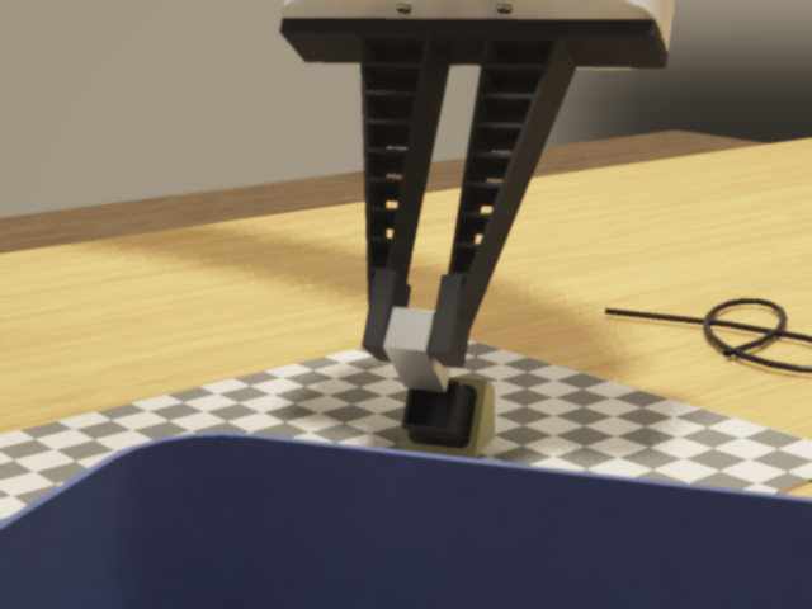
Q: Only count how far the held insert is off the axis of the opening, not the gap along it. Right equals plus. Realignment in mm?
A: -2.6 mm
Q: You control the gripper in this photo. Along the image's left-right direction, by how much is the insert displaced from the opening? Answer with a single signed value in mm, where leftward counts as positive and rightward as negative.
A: -2.6 mm
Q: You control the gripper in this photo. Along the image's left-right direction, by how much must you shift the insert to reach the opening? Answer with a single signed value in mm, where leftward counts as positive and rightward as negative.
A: +2.6 mm
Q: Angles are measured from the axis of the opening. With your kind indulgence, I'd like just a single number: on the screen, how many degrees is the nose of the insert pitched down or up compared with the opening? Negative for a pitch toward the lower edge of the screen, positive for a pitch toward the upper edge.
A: -9°
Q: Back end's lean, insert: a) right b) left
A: a
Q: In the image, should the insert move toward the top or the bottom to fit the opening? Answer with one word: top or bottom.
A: bottom
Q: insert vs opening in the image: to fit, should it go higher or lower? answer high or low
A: low
